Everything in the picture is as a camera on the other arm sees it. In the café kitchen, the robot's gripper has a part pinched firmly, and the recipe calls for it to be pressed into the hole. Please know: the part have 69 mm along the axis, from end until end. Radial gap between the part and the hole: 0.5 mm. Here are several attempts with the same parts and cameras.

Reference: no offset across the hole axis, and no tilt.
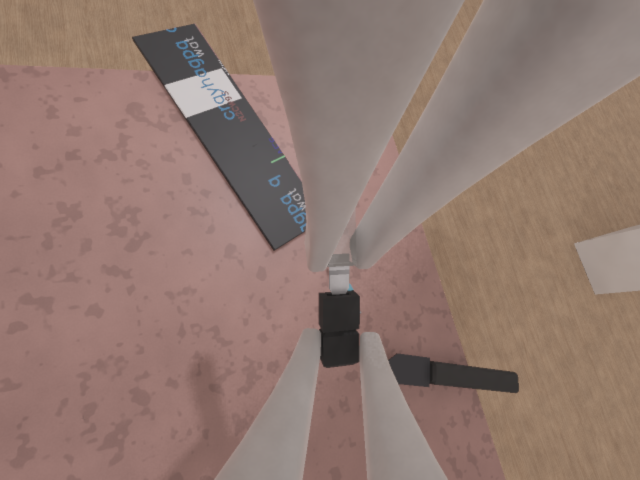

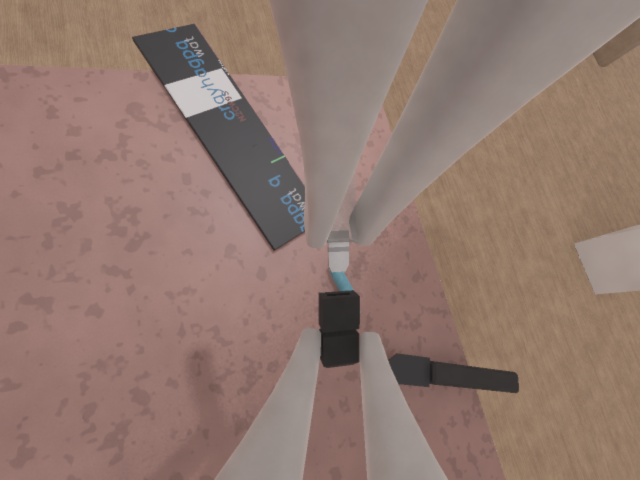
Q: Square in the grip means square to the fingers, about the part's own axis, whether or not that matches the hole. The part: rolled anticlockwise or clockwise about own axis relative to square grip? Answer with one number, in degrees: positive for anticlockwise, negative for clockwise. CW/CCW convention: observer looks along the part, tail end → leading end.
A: 0
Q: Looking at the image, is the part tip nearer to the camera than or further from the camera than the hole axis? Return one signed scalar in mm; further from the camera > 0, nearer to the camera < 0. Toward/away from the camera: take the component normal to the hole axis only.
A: 0
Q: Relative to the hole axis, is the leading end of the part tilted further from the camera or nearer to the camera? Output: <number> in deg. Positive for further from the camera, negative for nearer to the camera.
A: 0
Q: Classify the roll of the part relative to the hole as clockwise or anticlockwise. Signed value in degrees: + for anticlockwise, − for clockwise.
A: 0
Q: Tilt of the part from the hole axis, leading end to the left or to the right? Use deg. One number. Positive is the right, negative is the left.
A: 0
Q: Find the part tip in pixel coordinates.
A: (338, 271)
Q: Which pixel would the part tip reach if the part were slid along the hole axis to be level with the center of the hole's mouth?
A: (338, 294)
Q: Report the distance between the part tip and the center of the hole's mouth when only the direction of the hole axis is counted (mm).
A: 8 mm

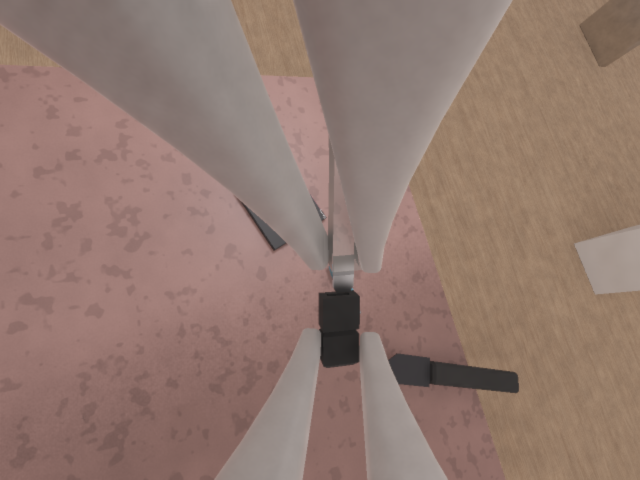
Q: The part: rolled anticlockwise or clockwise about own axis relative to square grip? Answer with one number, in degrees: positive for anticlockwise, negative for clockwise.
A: 23
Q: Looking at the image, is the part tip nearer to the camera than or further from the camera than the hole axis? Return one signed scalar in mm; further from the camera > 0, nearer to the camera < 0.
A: 2
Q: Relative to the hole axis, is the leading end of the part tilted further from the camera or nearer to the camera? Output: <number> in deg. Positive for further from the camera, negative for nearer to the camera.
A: 16
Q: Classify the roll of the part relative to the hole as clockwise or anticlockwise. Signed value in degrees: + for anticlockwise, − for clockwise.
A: -3
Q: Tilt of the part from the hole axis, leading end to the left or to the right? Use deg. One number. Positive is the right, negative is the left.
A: -1
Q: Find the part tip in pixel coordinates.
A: (342, 291)
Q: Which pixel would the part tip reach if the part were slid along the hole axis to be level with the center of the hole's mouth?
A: (342, 292)
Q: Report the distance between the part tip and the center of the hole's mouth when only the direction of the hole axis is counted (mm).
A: 0 mm

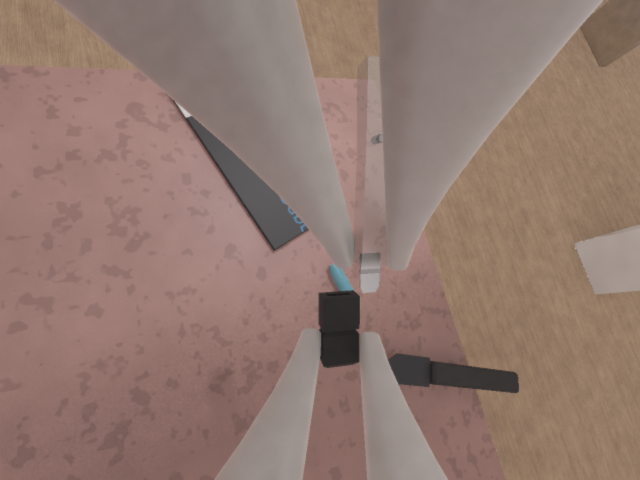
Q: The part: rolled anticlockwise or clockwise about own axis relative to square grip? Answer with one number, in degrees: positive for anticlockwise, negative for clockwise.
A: 28
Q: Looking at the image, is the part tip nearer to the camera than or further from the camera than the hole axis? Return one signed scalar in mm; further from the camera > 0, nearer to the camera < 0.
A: 3
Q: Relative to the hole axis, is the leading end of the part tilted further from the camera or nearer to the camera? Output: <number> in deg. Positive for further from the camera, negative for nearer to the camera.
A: 3
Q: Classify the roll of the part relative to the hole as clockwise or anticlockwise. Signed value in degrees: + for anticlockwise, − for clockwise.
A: 2
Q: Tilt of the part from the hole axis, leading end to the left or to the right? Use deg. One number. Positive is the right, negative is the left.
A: -1
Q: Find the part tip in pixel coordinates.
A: (368, 292)
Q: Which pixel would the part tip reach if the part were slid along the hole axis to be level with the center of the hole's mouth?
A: (368, 292)
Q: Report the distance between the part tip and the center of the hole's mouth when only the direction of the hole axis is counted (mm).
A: 0 mm

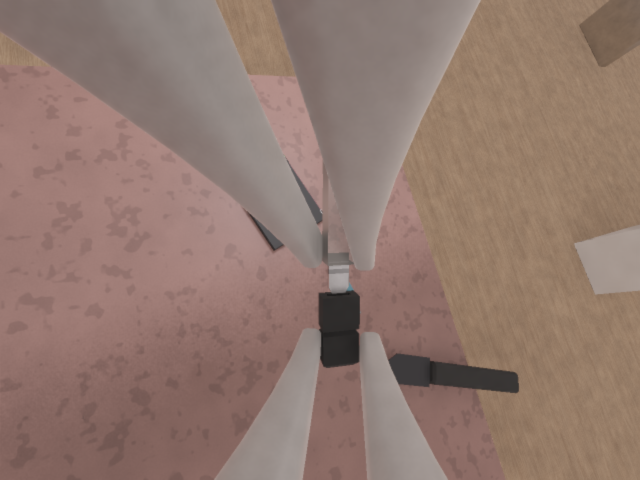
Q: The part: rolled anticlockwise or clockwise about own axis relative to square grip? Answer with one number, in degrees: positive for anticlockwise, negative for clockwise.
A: 27
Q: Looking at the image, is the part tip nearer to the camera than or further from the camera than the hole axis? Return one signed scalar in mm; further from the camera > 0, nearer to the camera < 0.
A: 0
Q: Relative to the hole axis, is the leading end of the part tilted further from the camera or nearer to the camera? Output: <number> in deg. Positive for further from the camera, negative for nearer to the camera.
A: 0
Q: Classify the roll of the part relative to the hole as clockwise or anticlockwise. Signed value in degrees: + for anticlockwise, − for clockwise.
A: 0
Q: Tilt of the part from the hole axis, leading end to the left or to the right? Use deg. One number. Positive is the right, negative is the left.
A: 0
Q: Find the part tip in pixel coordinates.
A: (338, 292)
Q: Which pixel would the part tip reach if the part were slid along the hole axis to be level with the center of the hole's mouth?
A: (338, 294)
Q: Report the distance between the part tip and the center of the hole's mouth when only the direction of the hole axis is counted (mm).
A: 1 mm

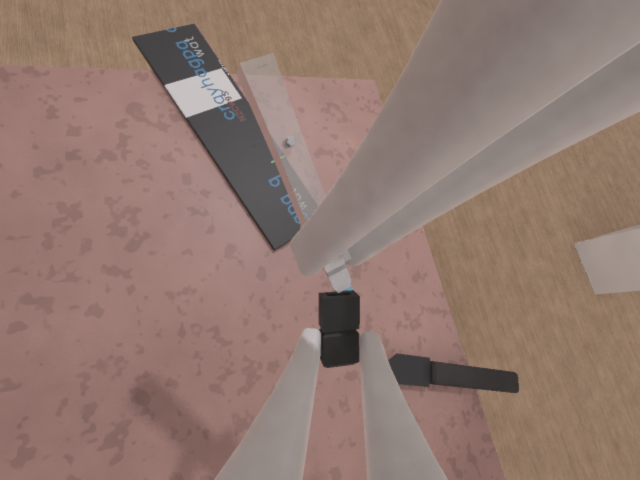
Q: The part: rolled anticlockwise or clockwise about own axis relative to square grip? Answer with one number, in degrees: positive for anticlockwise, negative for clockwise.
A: -22
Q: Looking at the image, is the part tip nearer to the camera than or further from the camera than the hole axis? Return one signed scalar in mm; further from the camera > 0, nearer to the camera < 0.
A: 0
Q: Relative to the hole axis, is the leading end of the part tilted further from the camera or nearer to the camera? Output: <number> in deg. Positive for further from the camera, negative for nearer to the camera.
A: 11
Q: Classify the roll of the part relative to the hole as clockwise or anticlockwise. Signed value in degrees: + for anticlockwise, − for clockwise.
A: 7
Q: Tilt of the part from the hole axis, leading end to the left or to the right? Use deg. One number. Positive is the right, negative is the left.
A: 20
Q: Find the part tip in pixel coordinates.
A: (344, 289)
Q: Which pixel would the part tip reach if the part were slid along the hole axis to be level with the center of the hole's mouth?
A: (344, 294)
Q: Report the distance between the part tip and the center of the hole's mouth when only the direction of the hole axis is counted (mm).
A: 2 mm

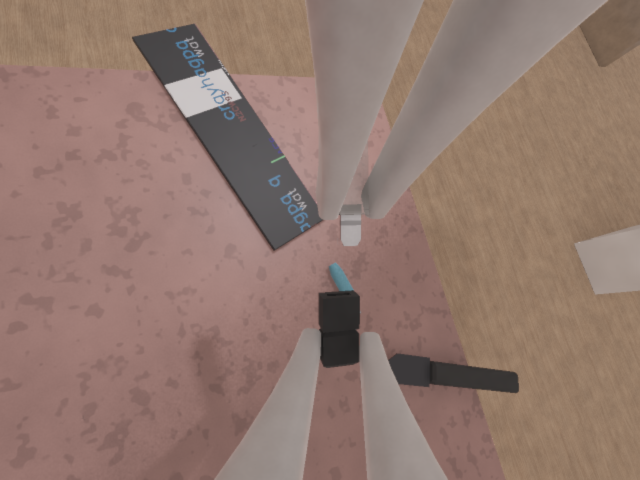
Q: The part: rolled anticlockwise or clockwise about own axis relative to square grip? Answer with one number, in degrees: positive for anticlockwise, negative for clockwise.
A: 0
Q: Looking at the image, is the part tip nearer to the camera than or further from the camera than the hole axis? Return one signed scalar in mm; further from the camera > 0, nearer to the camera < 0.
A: 0
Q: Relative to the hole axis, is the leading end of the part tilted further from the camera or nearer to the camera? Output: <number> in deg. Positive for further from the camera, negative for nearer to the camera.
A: 0
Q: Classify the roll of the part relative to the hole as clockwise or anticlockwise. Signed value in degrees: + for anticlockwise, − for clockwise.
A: -1
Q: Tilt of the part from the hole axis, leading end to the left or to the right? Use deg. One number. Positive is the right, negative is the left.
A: 0
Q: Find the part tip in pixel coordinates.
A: (350, 245)
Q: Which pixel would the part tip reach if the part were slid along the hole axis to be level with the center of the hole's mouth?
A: (350, 294)
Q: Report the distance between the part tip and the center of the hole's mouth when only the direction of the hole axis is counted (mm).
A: 16 mm

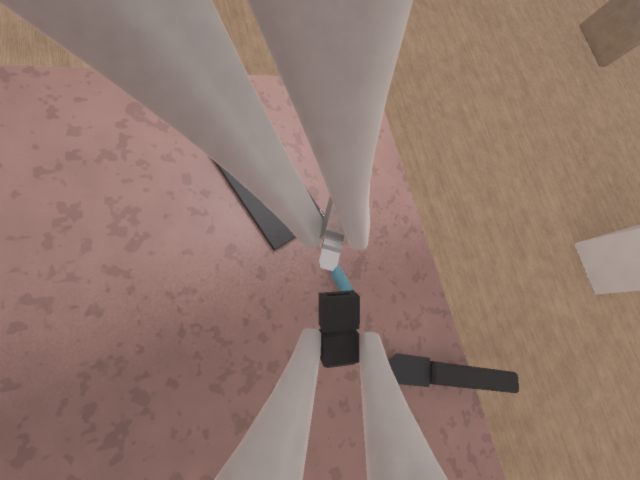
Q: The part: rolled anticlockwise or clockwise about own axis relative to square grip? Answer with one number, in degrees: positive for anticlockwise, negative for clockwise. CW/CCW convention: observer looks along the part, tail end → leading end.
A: 32
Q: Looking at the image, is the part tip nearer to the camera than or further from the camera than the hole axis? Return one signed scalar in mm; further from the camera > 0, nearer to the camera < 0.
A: 6
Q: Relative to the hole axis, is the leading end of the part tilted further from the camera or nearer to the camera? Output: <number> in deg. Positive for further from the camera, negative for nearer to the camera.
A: -17
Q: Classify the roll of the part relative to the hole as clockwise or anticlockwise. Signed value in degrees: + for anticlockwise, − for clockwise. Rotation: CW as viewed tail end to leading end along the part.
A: 0
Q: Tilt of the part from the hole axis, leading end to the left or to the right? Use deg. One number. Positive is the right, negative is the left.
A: -14
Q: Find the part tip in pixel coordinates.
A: (326, 269)
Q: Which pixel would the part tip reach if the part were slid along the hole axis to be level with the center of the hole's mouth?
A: (326, 289)
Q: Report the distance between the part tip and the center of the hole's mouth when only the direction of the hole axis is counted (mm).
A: 7 mm
